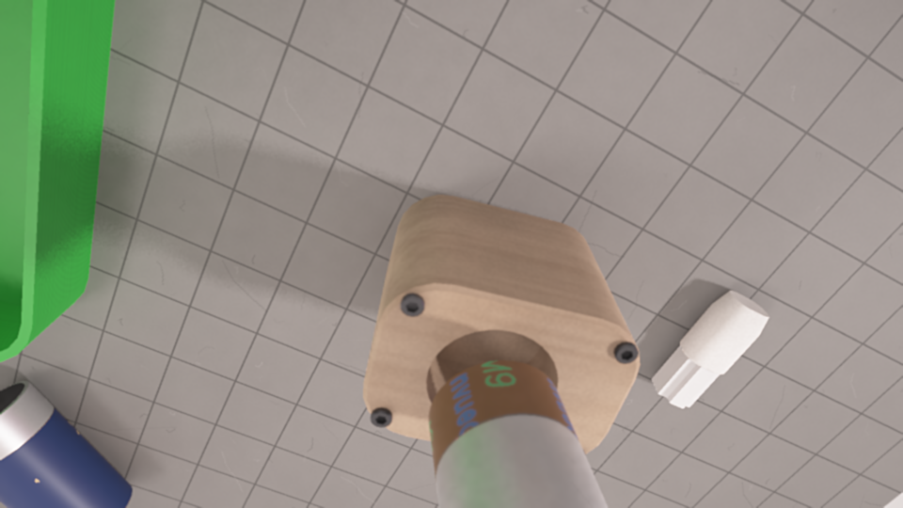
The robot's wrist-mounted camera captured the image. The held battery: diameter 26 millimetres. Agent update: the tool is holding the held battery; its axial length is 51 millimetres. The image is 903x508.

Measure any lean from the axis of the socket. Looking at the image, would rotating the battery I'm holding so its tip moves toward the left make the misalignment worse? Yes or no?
Yes
